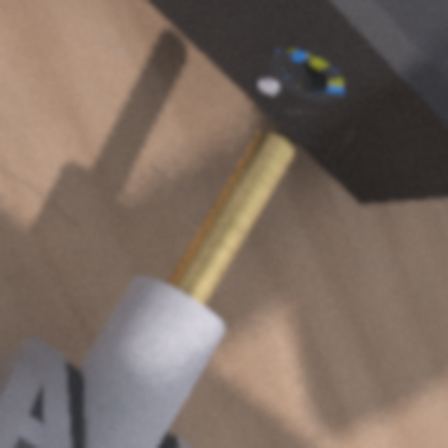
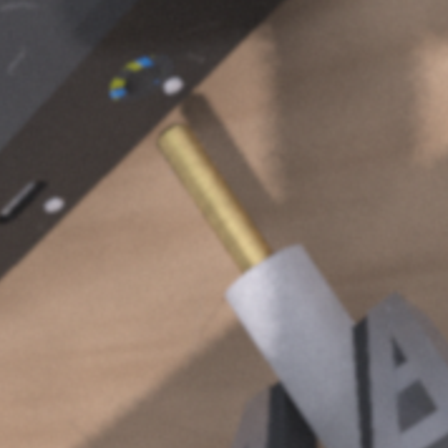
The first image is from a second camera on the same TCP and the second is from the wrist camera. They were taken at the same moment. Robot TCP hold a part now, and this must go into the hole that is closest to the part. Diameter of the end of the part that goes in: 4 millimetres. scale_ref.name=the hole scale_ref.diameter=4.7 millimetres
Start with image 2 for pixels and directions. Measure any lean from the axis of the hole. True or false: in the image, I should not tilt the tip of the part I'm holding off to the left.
True
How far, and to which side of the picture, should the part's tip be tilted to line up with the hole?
4° to the right
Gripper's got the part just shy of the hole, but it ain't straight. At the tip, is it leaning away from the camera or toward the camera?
Toward
